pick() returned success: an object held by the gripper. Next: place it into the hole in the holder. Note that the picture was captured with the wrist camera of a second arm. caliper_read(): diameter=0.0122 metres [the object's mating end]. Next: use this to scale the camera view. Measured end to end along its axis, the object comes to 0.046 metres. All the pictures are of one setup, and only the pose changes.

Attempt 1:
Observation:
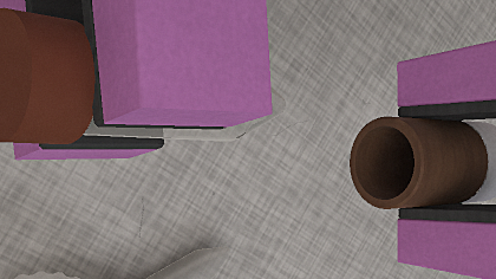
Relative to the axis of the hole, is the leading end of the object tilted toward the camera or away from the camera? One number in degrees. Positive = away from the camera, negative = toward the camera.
+4.7
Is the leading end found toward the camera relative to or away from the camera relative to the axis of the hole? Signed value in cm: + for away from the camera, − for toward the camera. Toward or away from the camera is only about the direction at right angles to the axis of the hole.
+0.18

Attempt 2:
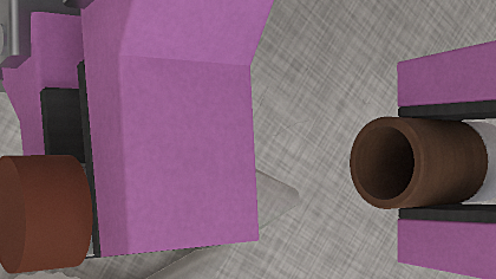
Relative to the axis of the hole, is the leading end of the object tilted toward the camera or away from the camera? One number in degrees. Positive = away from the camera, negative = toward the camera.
-4.9
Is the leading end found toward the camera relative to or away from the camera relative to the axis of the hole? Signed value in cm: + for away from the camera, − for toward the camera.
+0.17

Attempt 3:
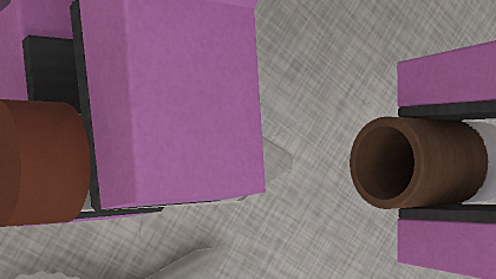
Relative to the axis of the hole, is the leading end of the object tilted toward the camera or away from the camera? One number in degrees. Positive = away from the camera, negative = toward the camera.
0.0
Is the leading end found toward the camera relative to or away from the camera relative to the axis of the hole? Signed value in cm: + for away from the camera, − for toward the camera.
+0.01

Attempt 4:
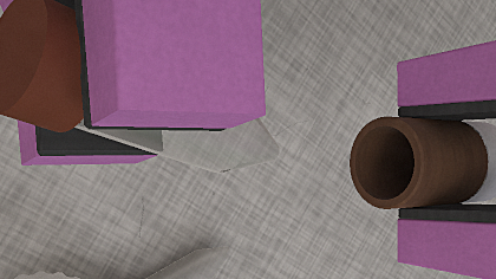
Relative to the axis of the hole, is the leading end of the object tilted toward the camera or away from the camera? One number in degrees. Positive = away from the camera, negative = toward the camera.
+5.1
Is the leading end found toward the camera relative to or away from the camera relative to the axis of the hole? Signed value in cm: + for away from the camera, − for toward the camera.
+0.40

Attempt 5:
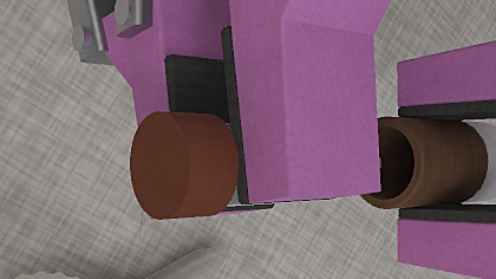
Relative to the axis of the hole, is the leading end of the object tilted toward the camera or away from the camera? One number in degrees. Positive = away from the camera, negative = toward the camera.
0.0
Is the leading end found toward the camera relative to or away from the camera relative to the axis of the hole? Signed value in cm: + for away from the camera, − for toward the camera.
0.00

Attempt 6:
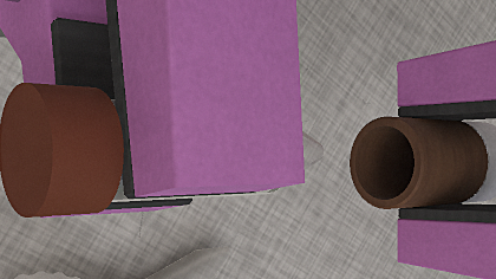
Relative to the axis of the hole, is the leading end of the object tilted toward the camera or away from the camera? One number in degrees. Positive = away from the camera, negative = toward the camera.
0.0
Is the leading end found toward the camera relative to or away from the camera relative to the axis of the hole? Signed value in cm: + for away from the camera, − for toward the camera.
-0.56

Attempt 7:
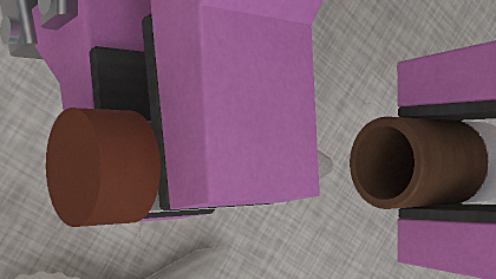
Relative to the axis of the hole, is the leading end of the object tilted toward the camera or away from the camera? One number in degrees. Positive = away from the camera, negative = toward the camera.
+0.3
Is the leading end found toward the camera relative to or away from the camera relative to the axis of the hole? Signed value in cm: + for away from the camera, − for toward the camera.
0.00

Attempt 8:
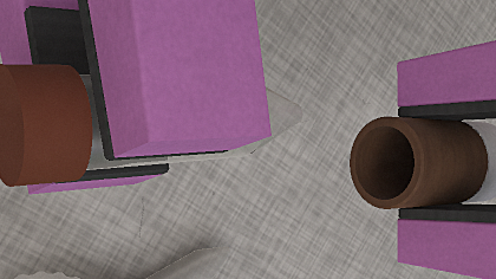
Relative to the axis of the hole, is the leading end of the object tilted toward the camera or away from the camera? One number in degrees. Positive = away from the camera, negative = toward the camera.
-4.5
